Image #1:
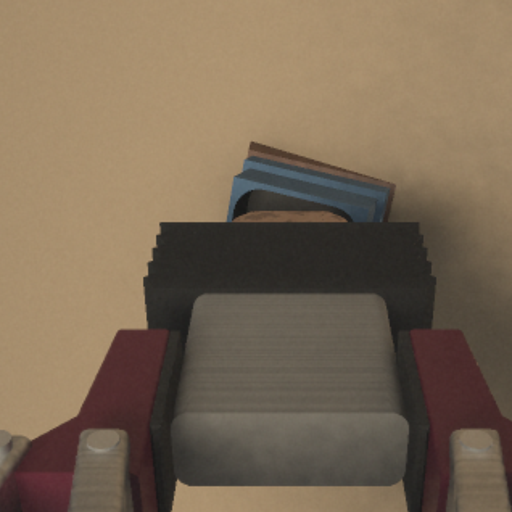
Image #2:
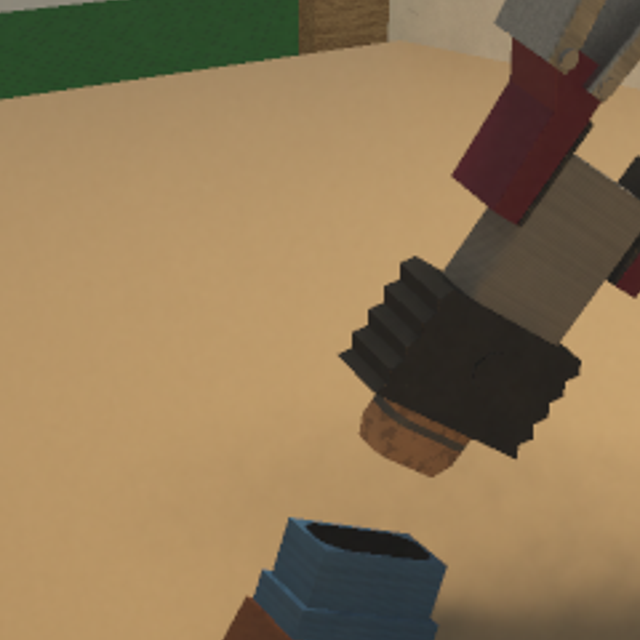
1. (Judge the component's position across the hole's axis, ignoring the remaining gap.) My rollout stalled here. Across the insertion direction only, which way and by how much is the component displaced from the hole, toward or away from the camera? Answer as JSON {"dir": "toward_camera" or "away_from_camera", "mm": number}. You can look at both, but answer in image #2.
{"dir": "away_from_camera", "mm": 6}
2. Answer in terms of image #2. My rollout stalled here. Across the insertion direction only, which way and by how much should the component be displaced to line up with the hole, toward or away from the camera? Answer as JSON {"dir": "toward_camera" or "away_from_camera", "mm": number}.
{"dir": "toward_camera", "mm": 6}
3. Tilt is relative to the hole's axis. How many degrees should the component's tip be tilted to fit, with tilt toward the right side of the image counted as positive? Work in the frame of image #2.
17°
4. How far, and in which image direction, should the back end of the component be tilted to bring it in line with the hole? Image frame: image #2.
17° to the left
